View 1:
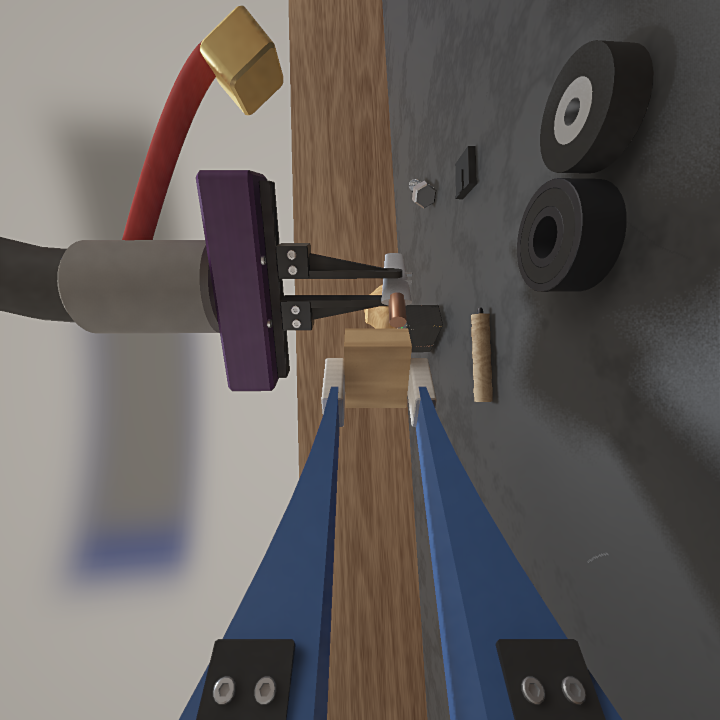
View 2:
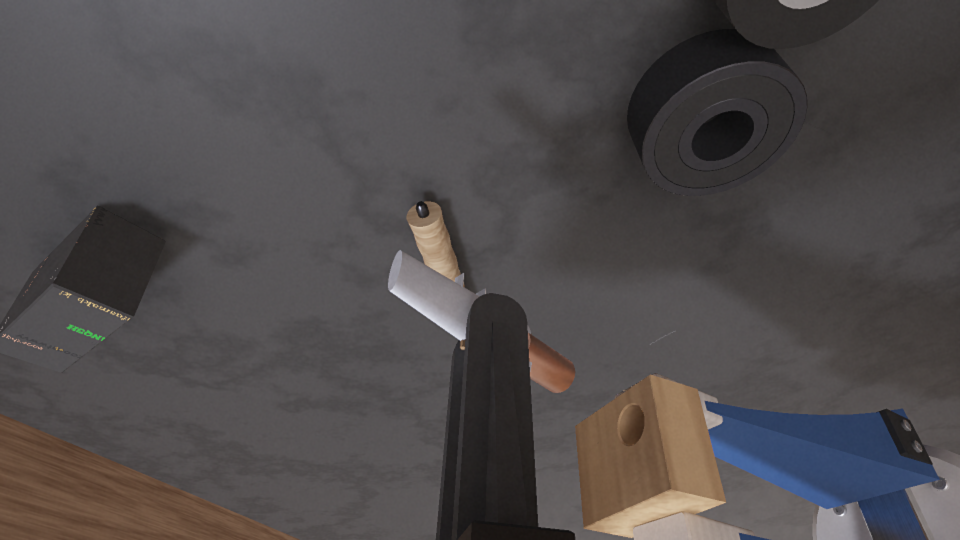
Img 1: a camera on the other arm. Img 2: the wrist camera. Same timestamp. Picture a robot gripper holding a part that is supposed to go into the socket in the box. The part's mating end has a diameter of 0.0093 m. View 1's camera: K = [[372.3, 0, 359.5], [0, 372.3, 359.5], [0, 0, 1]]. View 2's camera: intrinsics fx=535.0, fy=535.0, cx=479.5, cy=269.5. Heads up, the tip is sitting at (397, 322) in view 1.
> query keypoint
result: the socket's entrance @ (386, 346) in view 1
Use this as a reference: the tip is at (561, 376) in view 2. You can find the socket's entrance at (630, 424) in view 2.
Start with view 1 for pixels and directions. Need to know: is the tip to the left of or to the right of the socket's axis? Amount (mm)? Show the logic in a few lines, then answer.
Tip at (397, 322), socket at (386, 346)
Gap along the axis ≈ 21.6 mm
Pushed straight in, it lands at (401, 343)
Its miss has a component of 15.6 px right
Scale that way ≈ 2.09 px/mm
Offset = 15.6 / 2.09 = 7.5 mm
Final answer: right, 7.5 mm
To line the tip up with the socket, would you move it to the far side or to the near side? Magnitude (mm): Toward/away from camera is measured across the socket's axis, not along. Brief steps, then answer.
View 1: tip at (397, 322), socket at (386, 346)
View 2: tip at (561, 376), socket at (630, 424)
Let g be the gap along the axis, d the offset away from view 1's camera, and s the offset to the right in view 1
s ≈ 7.5 mm
In view 1 it looks 12.1 mm out along the axis: 0.54 g - 0.84 d + 0.03 s = 12.1
In view 2 it looks 18.8 mm out along the axis: 0.8 g + 0.56 d + 0.22 s = 18.8
Solving: g = 21.6 mm, d = -0.2 mm
Final answer: far side, 0.2 mm
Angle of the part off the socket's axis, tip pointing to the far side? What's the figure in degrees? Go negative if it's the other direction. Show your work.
Tip at (397, 322)
50 mm back along its center line: (394, 260)
If it were straight, that would be at (391, 284)
The difference has a component of 25.5 px to the near side
At about 1.53 px/mm, that's 25.5 / 1.53 = 16.7 mm
Its back end leans asin(16.7 / 50) = 20° that way, so its tip points to the far side
Final answer: 20
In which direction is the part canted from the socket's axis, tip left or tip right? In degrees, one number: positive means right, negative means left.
-4
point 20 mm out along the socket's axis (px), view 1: (384, 326)
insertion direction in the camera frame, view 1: [0.00, 0.57, -0.82]
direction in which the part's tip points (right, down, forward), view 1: [-0.02, 0.81, -0.58]
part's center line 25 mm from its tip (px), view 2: (494, 333)
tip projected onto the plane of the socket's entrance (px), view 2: (630, 396)
